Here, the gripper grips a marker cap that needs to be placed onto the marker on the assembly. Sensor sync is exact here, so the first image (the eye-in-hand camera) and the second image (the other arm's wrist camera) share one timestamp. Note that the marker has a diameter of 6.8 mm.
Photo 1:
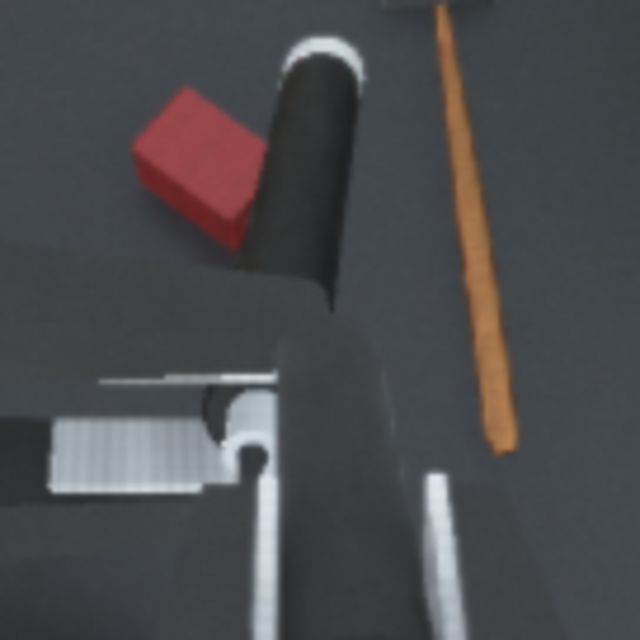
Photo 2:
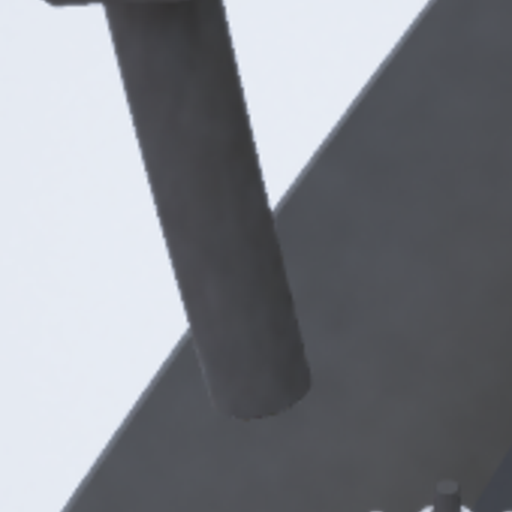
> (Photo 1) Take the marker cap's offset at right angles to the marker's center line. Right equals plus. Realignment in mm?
-5.8 mm
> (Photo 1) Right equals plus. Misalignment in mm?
5.8 mm
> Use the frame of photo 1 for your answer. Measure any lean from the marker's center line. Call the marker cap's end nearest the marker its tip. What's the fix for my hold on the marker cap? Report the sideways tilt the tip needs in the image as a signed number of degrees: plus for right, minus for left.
4.1°
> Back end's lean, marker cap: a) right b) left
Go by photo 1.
a
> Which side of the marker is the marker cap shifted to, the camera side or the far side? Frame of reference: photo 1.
The camera side, 18.1 mm.
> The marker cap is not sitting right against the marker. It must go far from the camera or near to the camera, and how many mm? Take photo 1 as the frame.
Far from the camera, by 18.1 mm.
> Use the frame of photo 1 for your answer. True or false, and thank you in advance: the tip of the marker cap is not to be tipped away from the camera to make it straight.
True
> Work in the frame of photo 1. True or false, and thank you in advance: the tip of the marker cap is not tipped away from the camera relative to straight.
False
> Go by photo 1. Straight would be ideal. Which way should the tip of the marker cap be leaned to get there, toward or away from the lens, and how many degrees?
Toward the lens, 10.0°
